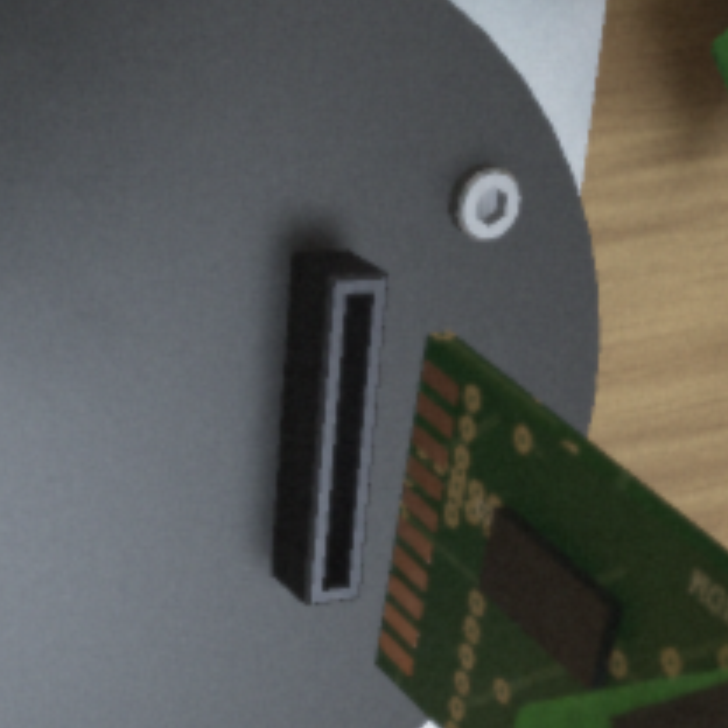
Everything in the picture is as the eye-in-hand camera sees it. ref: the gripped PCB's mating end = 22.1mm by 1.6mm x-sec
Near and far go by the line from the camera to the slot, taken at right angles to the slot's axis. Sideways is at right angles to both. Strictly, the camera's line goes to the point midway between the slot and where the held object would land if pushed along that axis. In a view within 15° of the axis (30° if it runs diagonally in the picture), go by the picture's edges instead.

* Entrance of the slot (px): (347, 446)
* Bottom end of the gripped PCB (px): (408, 504)
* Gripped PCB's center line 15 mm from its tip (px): (554, 636)
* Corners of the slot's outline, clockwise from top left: (345, 293), (374, 291), (349, 587), (321, 591)
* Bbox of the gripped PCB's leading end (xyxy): [373, 329, 448, 661]
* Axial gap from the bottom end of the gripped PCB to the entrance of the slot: 27 mm
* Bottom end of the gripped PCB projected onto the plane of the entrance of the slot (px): (219, 362)
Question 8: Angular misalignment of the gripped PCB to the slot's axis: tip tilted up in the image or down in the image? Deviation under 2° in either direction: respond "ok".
Up
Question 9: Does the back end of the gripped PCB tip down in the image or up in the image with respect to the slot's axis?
Down
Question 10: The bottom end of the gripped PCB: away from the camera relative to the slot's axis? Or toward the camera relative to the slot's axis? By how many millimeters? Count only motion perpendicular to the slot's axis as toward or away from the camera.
Toward, 13 mm
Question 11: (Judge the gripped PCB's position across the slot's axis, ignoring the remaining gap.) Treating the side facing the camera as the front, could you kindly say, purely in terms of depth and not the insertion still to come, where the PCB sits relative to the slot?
In front of it
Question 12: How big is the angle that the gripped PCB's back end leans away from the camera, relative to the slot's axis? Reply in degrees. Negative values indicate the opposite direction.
7
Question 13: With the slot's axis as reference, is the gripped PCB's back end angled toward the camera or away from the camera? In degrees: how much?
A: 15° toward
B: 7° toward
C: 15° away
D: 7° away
D
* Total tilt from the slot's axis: 8°
